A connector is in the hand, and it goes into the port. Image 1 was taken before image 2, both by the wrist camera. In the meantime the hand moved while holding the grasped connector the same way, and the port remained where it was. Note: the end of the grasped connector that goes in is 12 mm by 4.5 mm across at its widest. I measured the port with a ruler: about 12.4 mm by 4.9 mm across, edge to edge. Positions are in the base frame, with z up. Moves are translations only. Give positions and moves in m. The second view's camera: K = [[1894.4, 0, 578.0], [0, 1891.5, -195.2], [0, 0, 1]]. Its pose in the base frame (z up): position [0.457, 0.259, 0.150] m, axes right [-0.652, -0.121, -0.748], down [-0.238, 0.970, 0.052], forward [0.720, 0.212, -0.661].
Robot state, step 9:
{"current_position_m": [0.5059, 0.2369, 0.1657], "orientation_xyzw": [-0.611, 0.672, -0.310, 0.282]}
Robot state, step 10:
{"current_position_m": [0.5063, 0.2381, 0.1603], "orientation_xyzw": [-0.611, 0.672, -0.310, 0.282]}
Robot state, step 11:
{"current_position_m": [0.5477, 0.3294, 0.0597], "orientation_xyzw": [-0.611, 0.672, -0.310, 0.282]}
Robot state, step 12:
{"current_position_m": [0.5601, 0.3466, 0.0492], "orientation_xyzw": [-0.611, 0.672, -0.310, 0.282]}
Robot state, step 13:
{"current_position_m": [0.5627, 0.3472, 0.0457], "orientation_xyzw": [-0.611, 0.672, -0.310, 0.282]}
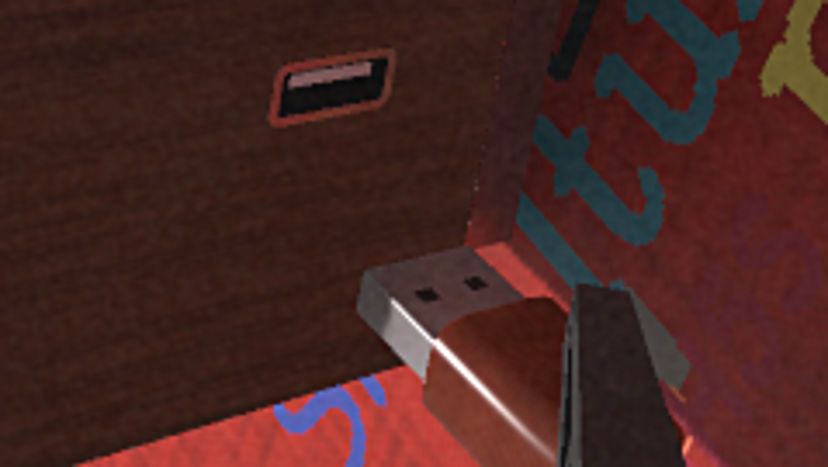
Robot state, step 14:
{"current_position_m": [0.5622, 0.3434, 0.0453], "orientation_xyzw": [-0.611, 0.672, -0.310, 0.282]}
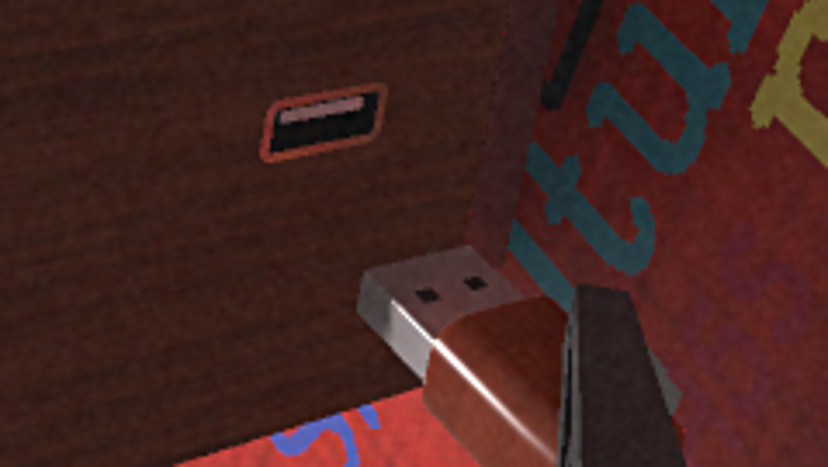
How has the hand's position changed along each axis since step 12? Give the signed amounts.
[0.0021, -0.0032, -0.0039]
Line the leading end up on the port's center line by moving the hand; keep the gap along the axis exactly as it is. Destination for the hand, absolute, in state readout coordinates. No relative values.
[0.5615, 0.3371, 0.0441]
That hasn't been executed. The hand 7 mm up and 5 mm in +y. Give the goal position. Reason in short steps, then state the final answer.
Now at [0.5622, 0.3434, 0.0453]
Move by [0.0000, 0.0050, 0.0070]
x: 0.5622 + 0.0000 = 0.5622
y: 0.3434 + 0.0050 = 0.3484
z: 0.0453 + 0.0070 = 0.0523
Answer: [0.5622, 0.3484, 0.0523]
